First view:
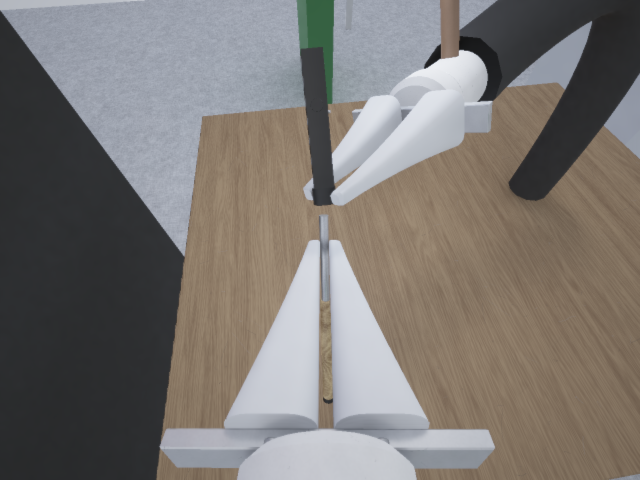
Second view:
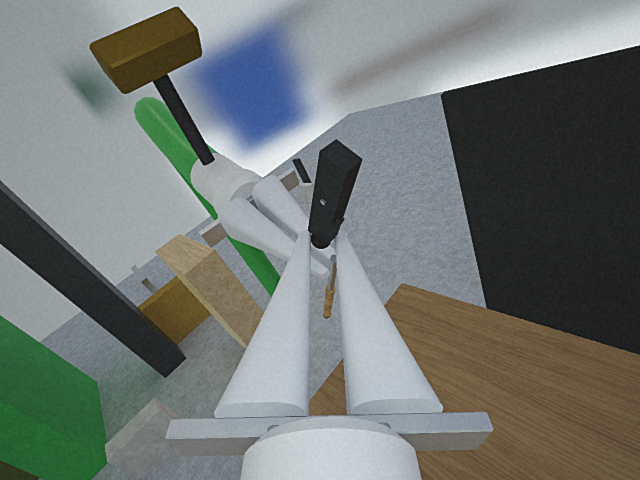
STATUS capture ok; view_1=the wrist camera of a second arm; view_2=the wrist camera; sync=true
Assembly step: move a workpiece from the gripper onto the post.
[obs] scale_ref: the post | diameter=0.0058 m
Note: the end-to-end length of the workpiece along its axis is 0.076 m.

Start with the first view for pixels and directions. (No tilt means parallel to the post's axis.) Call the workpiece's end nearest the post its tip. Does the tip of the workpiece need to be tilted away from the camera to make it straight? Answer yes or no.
yes

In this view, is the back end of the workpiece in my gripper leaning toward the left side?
Yes

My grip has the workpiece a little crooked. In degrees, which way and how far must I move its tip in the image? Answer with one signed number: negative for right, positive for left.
4°

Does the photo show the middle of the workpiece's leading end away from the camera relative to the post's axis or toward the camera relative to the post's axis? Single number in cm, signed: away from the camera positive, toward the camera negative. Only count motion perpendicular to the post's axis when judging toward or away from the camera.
-1.24

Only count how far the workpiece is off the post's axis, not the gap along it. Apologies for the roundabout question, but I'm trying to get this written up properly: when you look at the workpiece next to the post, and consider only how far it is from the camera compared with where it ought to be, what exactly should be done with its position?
Move it farther from the camera

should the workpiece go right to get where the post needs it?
no

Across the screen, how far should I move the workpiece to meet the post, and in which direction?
1.2 mm to the left
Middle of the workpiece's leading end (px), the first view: (325, 203)
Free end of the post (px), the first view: (323, 215)
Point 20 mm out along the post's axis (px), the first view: (322, 182)
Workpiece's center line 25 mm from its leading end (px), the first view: (321, 158)
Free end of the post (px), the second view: (334, 258)
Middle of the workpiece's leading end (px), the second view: (320, 240)
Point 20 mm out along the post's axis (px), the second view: (336, 244)
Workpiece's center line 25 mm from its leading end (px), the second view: (325, 219)
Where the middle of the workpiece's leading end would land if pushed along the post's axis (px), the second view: (320, 246)
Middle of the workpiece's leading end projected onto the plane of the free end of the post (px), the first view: (325, 220)

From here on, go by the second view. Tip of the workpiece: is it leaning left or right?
Left.

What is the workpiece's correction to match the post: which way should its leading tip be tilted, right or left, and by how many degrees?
Right, 5 degrees
